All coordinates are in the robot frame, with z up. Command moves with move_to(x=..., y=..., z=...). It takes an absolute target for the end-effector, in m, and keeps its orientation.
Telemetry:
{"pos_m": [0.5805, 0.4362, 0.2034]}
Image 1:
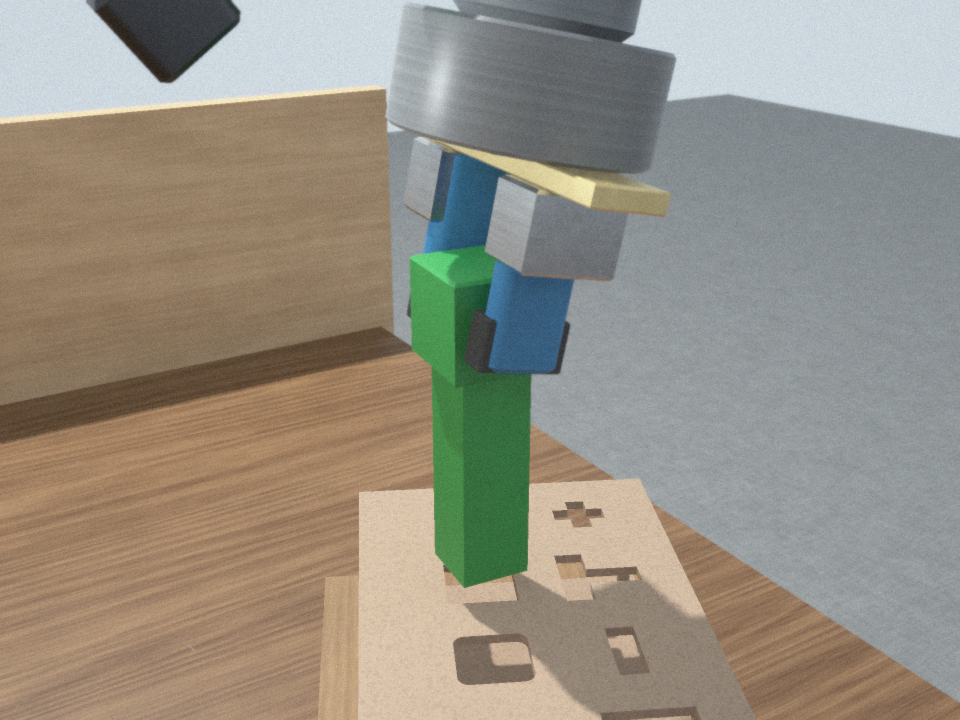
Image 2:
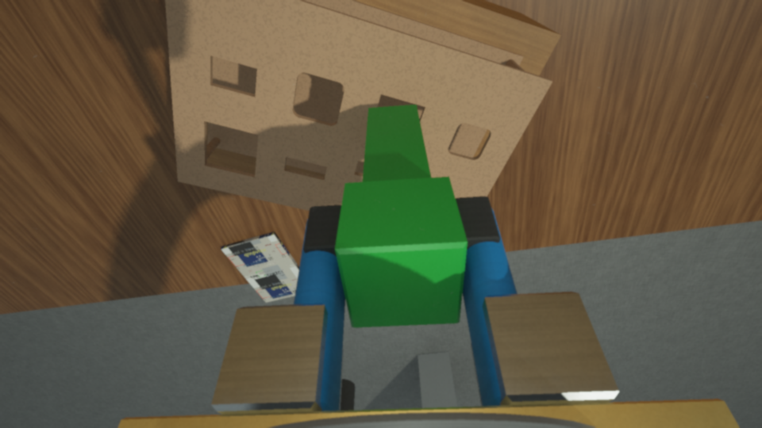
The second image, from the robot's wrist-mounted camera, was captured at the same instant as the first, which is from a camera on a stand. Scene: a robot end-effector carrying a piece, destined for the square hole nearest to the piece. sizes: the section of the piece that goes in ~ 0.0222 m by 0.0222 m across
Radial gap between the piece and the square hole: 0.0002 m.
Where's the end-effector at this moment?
[0.5805, 0.4362, 0.2034]
